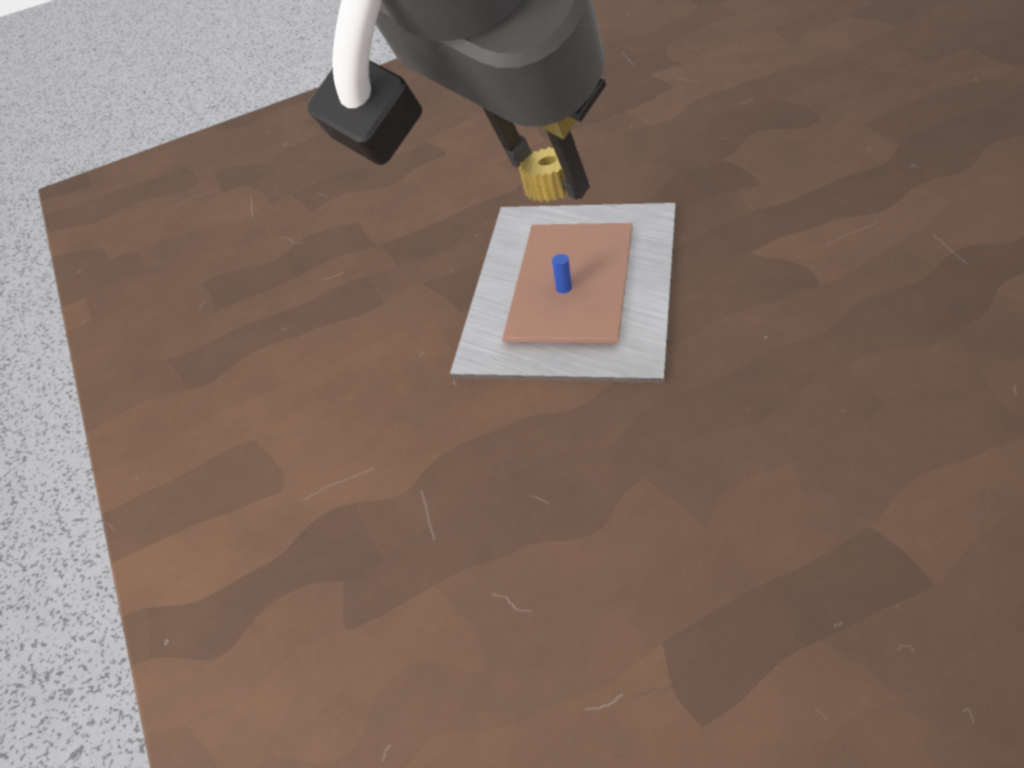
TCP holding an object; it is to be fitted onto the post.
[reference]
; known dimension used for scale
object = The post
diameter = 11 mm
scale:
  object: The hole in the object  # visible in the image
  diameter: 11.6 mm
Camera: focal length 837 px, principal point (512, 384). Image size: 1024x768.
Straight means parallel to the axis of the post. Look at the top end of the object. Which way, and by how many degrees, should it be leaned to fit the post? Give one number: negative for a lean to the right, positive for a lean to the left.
-5°
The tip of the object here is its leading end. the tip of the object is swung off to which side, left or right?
right
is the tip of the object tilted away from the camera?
no
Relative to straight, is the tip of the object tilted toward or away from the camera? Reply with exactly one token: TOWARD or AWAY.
TOWARD
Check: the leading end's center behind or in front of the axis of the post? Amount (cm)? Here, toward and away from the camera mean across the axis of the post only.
1.45 cm behind
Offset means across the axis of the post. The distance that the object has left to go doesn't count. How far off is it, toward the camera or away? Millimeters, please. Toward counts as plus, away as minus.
-14.5 mm
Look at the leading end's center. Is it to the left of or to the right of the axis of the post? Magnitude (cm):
0.13 cm right
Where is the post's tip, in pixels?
(560, 259)
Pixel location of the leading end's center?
(553, 186)
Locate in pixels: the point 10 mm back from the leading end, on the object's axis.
(549, 172)
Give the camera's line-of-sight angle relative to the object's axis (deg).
62
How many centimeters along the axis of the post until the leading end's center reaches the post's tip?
4.54 cm
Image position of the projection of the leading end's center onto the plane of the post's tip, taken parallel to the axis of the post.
(560, 245)
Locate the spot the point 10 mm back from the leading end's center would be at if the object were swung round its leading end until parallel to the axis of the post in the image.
(551, 172)
